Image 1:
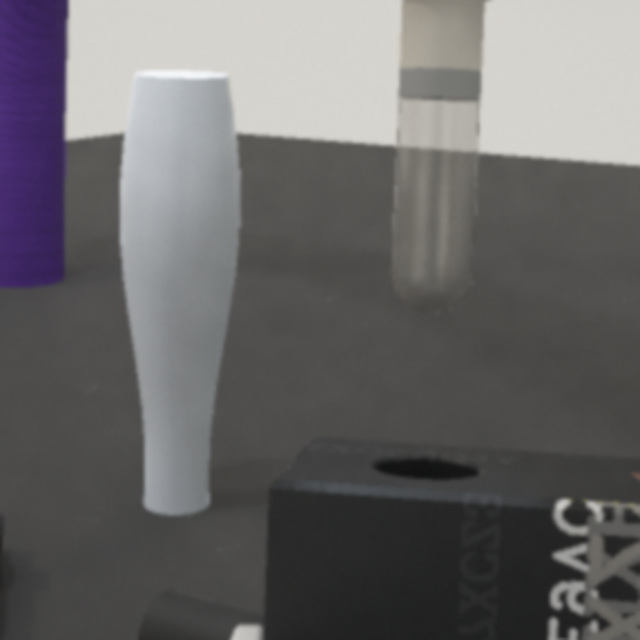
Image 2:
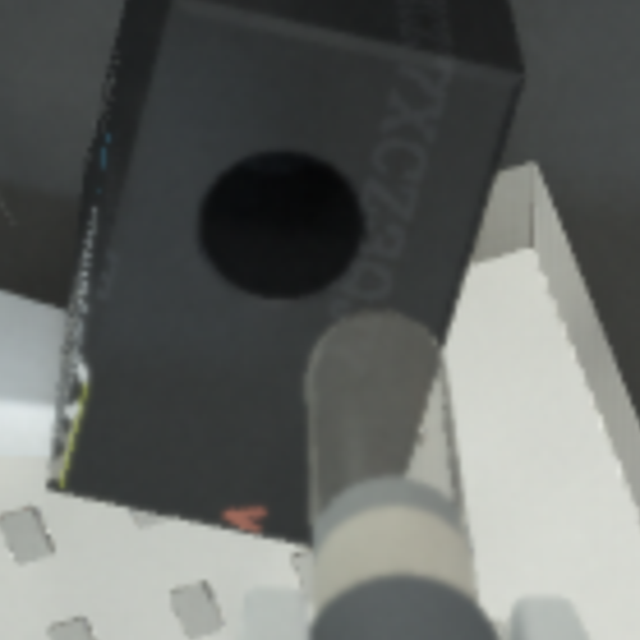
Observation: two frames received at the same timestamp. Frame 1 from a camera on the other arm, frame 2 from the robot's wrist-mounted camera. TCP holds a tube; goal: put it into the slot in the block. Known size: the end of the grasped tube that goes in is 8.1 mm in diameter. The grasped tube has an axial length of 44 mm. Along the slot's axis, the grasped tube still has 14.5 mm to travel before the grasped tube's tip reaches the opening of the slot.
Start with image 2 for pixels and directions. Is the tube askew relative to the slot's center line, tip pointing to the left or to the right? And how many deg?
0.0°
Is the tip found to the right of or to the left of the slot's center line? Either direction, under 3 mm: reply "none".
Right
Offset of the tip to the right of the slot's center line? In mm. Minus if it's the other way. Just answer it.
5.2
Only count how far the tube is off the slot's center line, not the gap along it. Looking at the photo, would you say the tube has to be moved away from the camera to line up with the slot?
No
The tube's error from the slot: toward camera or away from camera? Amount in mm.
Away from camera, 0.9 mm.
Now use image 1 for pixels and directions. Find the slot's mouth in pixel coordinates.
(426, 467)
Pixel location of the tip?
(430, 312)
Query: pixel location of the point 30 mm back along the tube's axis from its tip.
(443, 11)
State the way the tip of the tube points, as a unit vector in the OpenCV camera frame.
[-0.04, 1.00, 0.03]
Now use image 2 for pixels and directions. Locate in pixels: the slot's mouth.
(281, 229)
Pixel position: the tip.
(375, 348)
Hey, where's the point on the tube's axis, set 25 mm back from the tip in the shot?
(394, 587)
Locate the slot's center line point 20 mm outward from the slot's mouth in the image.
(285, 386)
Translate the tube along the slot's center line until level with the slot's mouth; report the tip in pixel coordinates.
(365, 237)
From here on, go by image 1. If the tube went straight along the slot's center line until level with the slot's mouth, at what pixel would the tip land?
(424, 456)
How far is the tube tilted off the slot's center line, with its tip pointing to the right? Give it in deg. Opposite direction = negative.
0.0
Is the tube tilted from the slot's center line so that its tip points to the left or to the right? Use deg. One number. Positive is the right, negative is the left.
0.0
